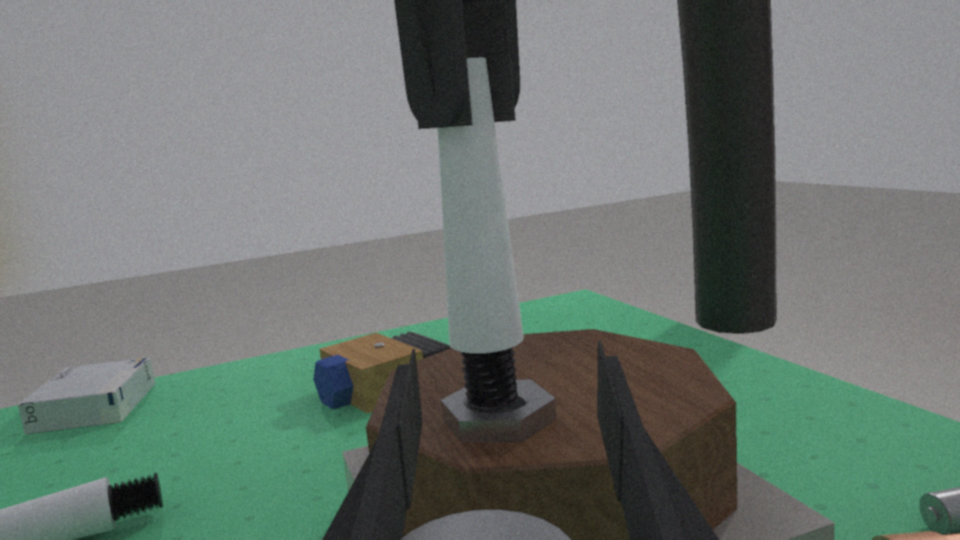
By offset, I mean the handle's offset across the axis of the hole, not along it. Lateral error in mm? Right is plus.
-1.5 mm
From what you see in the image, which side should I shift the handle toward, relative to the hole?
The right
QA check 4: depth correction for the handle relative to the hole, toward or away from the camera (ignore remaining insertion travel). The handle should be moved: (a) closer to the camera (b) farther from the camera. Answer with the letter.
b
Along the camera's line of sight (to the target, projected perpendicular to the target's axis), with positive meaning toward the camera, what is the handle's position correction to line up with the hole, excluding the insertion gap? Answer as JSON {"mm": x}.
{"mm": -1.8}
